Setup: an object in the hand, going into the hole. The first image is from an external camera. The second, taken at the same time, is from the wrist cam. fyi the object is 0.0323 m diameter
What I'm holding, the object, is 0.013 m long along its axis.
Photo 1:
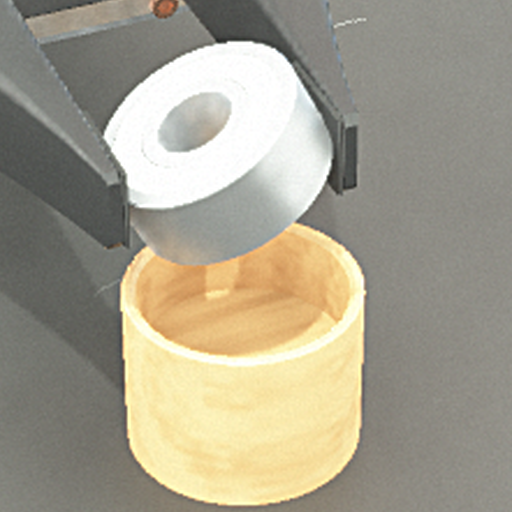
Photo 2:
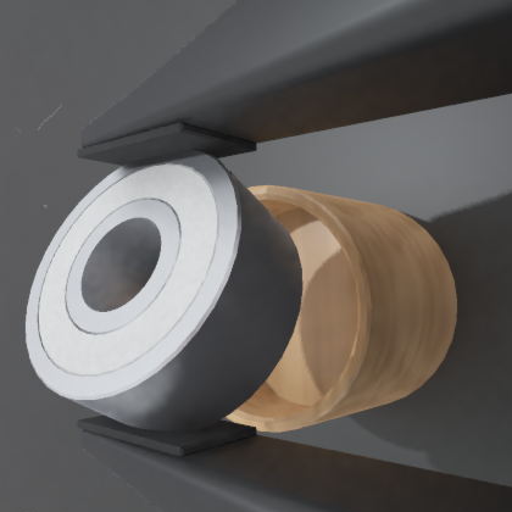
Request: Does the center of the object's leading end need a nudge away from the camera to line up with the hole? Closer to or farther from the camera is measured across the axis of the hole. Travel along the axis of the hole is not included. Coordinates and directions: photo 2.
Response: yes
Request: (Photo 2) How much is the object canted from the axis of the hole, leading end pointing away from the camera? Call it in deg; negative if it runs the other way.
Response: 4.6
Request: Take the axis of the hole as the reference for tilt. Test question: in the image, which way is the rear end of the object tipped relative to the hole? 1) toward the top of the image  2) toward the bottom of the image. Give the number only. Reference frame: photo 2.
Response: 1
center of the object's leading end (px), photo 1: (234,182)
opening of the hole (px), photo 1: (242,286)
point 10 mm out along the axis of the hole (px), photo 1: (242,233)
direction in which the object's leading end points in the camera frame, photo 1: [0.46, 0.57, 0.68]
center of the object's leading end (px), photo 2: (188,311)
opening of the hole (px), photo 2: (254,308)
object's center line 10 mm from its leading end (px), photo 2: (138,276)
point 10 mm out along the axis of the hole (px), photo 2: (210,310)
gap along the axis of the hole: 17.6 mm
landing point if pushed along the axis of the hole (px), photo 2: (270,308)
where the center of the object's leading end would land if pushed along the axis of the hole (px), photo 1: (235,275)
